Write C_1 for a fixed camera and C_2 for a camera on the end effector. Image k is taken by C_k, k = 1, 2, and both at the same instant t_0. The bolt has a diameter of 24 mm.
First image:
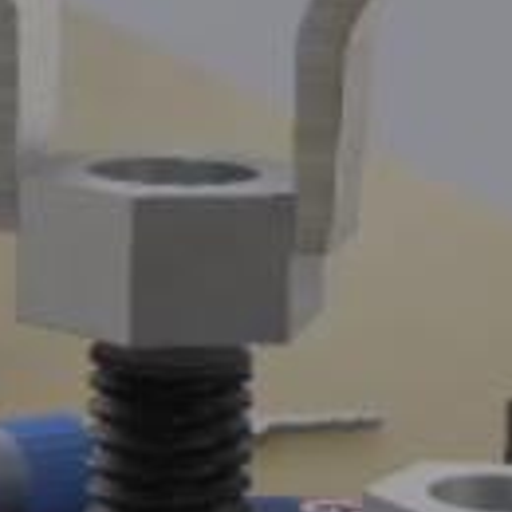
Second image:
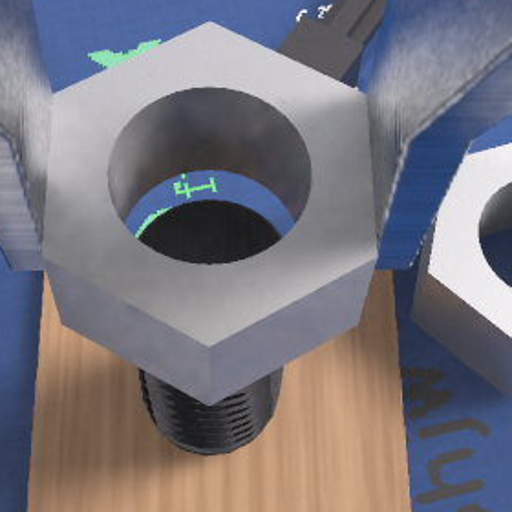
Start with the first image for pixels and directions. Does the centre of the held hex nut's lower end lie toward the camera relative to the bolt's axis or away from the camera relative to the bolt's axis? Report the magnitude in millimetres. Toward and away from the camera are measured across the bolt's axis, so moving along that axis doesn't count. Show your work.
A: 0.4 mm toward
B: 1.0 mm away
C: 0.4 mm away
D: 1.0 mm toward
The first image: bottom at [170, 317], bolt at [170, 349]
The second image: bottom at [209, 248], bolt at [210, 270]
Let g be the gap along the axis, d the offset away from the first image's camera, and s the offset to the right in the first image
s ≈ -0.2 mm
In the first image it looks 4.4 mm out along the axis: 0.98 g + 0.21 d = 4.4
In the second image it looks 2.9 mm out along the axis: 0.43 g - 0.88 d - 0.22 s = 2.9
Solving: g = 4.7 mm, d = -1.0 mm
Answer: D
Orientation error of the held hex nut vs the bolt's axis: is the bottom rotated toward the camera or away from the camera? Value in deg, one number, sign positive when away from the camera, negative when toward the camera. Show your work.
If it were straight, the held hex nut would be seen about 78° from end-on
It's seen about 78° from end-on
Its rear end leans 78 - 78 = 0°
Answer: 0
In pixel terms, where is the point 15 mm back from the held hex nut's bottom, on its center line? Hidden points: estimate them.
[172, 210]
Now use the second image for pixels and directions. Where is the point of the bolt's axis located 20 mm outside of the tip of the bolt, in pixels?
[210, 200]
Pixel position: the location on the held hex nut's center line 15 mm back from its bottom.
[209, 194]
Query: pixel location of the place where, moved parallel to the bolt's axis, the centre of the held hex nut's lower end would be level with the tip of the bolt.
[209, 263]
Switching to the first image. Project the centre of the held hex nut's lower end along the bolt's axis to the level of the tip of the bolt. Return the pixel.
[169, 350]
